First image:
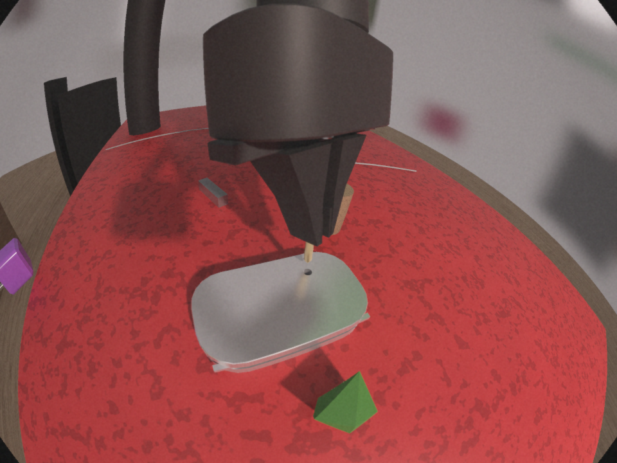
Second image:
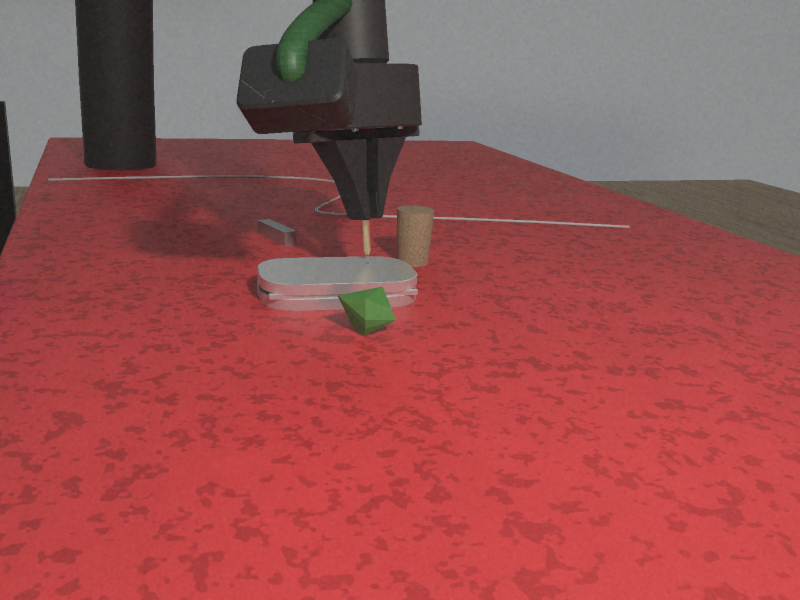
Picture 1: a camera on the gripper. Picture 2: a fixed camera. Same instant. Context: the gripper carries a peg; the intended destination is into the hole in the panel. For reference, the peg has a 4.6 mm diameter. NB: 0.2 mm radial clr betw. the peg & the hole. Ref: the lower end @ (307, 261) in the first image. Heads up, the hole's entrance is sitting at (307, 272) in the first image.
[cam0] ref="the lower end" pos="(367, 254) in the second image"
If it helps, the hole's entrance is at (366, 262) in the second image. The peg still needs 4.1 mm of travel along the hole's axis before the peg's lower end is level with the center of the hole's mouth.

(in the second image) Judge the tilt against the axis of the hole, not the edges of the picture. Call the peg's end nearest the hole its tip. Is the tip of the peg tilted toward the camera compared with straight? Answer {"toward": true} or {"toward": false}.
{"toward": false}

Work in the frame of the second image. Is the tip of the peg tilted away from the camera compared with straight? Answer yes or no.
yes

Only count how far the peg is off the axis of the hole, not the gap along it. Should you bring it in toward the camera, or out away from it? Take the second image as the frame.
In toward the camera

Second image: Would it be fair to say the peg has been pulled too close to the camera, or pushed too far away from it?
pushed
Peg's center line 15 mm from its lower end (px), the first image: (309, 244)
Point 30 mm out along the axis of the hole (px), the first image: (316, 232)
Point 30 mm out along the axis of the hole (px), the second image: (368, 215)
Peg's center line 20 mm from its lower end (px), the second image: (365, 223)
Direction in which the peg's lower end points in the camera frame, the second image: [0.03, 0.91, 0.40]
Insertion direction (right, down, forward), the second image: [-0.05, 0.95, 0.32]
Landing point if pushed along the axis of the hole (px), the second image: (366, 260)
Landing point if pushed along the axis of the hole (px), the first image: (306, 266)

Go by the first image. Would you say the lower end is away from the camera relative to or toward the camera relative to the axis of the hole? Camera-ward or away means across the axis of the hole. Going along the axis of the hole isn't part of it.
Away

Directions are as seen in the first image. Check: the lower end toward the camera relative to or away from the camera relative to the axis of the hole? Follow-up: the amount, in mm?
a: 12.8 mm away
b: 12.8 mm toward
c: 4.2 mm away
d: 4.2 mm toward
c

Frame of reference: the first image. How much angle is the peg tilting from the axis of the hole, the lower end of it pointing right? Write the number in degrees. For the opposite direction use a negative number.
3

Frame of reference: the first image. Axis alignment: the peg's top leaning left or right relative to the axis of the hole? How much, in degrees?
Left, 3°
